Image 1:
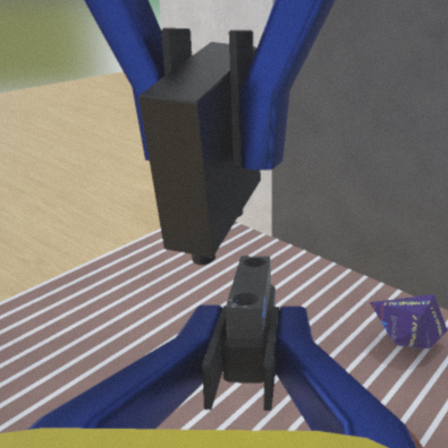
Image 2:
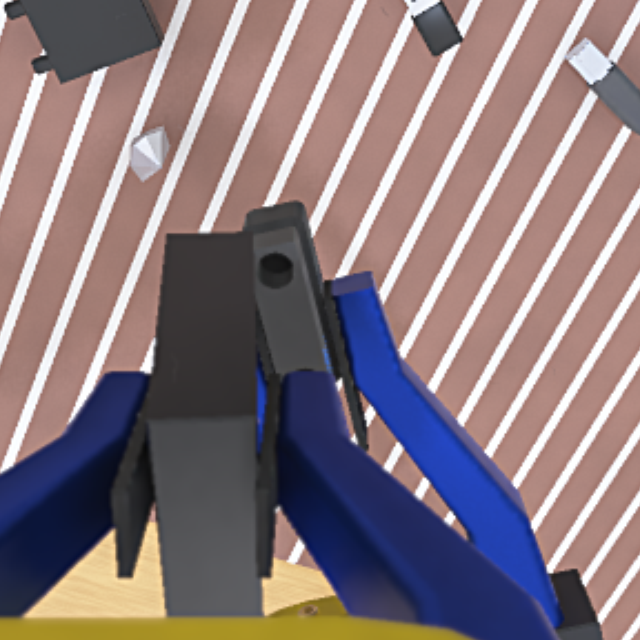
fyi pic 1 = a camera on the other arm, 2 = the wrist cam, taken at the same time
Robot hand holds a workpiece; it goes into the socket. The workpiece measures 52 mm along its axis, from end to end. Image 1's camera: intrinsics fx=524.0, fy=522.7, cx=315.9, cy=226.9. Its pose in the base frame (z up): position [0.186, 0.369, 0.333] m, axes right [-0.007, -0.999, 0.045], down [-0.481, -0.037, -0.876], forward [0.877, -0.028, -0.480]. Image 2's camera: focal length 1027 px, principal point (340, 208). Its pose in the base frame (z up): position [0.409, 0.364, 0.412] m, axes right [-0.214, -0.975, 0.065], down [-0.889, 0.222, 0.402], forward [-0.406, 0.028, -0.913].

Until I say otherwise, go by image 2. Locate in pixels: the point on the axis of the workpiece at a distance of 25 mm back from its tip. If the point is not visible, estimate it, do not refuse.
(213, 399)
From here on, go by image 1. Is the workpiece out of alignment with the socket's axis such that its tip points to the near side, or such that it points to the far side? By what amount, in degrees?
15° to the far side
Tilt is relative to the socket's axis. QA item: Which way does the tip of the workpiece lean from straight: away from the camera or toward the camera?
The tip leans 15° away from the camera.
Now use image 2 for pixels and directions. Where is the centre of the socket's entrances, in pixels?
(290, 329)
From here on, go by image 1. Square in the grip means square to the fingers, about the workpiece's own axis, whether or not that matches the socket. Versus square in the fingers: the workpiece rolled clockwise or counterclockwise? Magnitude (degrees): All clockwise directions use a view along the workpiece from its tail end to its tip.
1° clockwise
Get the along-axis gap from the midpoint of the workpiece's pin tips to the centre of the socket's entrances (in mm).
9.1
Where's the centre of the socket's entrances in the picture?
(250, 279)
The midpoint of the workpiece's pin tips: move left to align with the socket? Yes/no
no
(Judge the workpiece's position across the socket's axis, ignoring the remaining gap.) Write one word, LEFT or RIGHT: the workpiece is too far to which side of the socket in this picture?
LEFT
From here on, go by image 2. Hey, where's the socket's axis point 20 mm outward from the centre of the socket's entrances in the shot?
(286, 375)
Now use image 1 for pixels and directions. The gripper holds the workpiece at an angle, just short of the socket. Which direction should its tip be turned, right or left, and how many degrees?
Left, 2 degrees
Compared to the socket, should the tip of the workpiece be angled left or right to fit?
Left.
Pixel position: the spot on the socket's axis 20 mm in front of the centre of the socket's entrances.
(248, 214)
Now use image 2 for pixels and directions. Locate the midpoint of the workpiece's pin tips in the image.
(216, 303)
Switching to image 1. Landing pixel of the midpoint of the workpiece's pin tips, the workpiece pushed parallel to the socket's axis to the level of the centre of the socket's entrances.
(220, 262)
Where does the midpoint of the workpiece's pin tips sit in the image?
(219, 235)
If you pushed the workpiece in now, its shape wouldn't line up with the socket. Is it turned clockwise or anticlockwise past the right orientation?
It's turned clockwise past it.
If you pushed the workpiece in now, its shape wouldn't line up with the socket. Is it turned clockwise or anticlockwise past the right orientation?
It's turned clockwise past it.
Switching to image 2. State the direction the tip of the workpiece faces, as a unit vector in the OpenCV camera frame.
[-0.09, -0.51, 0.85]
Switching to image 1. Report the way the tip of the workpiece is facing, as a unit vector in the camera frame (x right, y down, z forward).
[-0.04, 0.81, 0.59]
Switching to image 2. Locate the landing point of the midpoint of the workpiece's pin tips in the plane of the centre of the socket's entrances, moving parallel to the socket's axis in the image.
(221, 285)
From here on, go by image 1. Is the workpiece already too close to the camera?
No
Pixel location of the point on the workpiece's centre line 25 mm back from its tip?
(212, 163)
